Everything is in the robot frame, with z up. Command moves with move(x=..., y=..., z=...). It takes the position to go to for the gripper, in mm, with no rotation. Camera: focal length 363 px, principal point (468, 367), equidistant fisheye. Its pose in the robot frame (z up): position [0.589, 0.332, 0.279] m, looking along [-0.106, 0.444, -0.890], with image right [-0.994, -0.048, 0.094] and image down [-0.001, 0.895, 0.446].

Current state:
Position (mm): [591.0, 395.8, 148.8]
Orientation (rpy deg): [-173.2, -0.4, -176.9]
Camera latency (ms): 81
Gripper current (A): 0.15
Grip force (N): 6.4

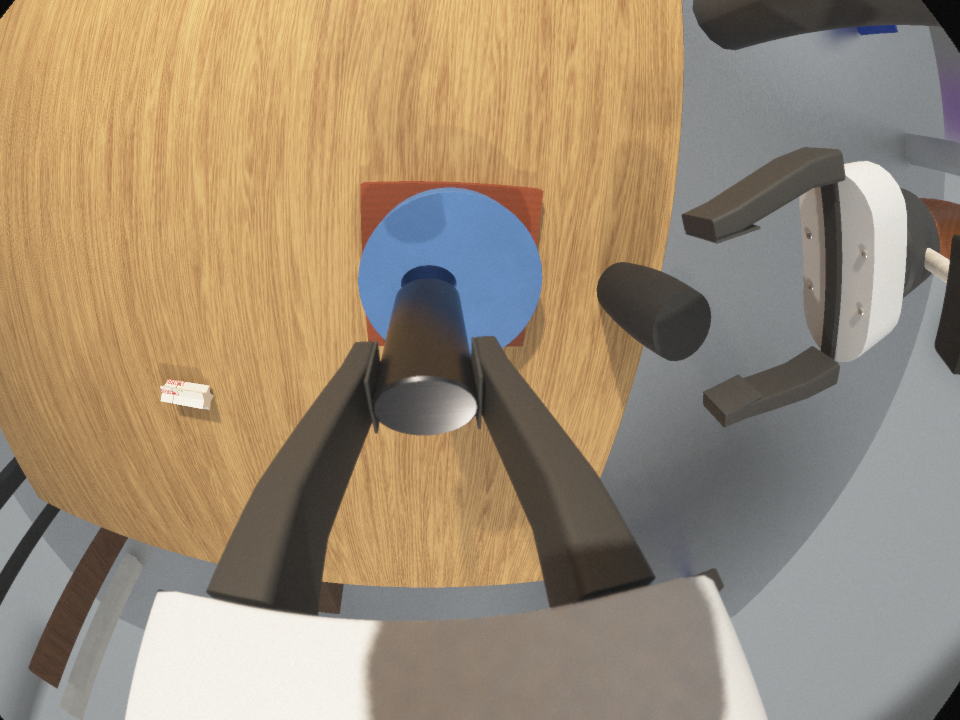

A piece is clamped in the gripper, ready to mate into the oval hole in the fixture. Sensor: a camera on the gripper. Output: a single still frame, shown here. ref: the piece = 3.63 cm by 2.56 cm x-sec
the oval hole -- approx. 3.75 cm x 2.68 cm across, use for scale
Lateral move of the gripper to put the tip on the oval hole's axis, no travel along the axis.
move(x=590.7, y=401.1, z=148.2)

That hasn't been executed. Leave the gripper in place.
move(x=591.0, y=395.8, z=148.8)

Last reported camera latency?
81 ms
